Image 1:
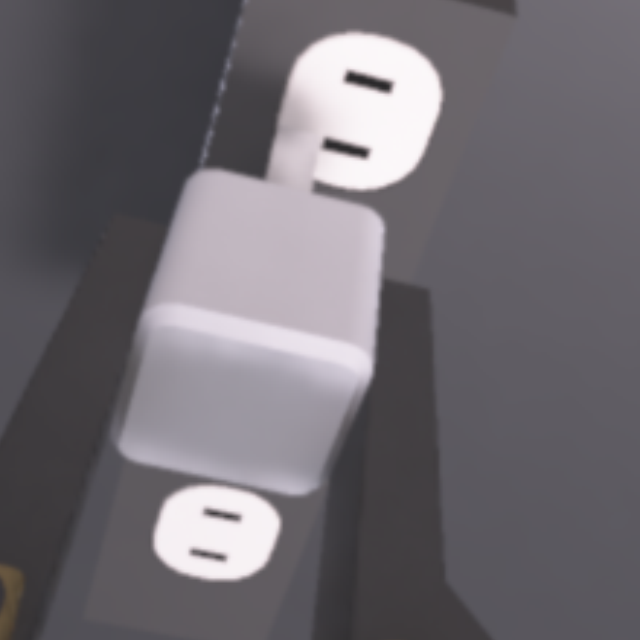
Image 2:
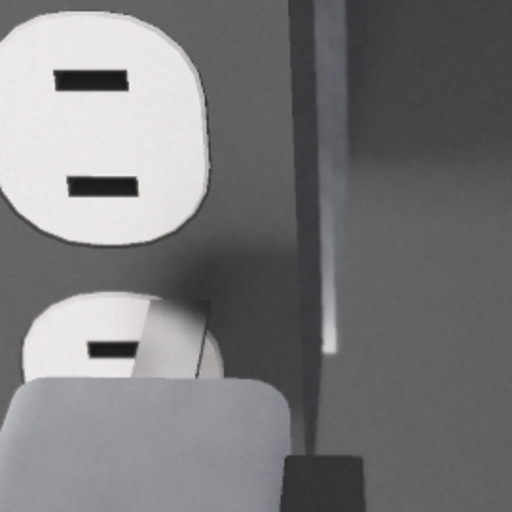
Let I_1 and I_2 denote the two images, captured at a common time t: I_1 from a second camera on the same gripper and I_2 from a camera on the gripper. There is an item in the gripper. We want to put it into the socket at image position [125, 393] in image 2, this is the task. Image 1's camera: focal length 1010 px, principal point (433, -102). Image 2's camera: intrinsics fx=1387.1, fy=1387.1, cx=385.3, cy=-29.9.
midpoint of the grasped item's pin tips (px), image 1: (288, 165)
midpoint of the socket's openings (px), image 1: (357, 115)
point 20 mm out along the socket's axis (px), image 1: (345, 212)
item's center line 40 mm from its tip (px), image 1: (237, 406)
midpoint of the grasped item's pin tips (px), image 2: (184, 350)
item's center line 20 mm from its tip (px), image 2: (154, 493)
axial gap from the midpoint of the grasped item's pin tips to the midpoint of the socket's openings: 3.3 mm
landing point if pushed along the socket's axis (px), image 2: (188, 329)
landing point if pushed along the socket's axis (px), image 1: (291, 150)
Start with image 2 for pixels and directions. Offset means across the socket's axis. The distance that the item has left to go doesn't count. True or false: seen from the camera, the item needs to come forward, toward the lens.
False
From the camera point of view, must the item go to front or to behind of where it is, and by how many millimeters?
To behind, 10.9 mm
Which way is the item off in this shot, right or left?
It's off to the right.
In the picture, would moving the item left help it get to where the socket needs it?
Yes
